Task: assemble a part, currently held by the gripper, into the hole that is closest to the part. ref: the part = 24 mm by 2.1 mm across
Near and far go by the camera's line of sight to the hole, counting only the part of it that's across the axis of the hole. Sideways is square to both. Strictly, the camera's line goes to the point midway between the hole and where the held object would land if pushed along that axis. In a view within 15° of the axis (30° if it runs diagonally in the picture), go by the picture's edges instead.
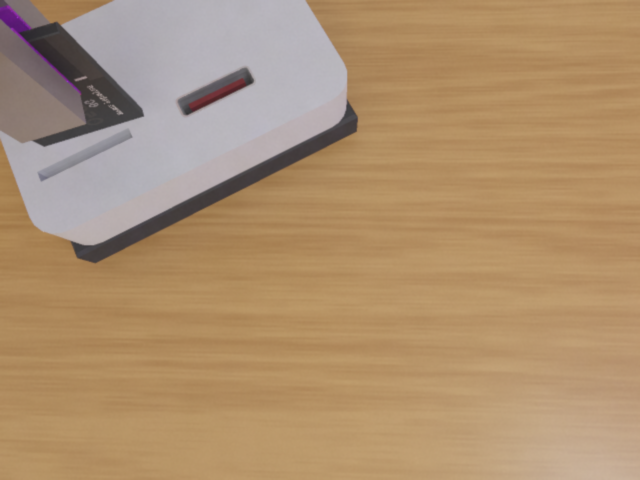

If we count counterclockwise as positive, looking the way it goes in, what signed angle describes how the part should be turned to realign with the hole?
10°

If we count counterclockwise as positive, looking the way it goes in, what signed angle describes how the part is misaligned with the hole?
-10°

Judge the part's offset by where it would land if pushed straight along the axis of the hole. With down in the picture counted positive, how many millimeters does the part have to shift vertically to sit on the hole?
6.3 mm

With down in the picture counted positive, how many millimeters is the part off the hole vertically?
-6.3 mm

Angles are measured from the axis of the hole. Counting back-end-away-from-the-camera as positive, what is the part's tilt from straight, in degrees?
-6 degrees

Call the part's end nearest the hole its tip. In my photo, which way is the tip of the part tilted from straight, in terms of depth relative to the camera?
Away from the camera

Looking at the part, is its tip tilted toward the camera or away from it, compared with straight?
away

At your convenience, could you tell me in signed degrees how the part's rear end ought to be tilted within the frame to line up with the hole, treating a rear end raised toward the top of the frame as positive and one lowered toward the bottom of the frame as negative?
+3°

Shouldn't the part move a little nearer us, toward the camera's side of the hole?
No

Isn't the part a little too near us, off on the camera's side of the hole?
Yes

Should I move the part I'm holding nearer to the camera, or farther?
I should move it farther.
